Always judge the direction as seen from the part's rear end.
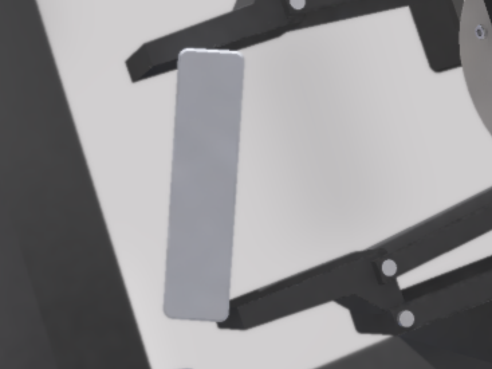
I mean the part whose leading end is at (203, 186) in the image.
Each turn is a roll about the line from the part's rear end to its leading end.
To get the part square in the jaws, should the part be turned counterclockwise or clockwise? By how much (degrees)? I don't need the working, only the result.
Clockwise, 23 degrees
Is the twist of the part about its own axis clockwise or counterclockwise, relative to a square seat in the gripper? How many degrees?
Counterclockwise, 23 degrees
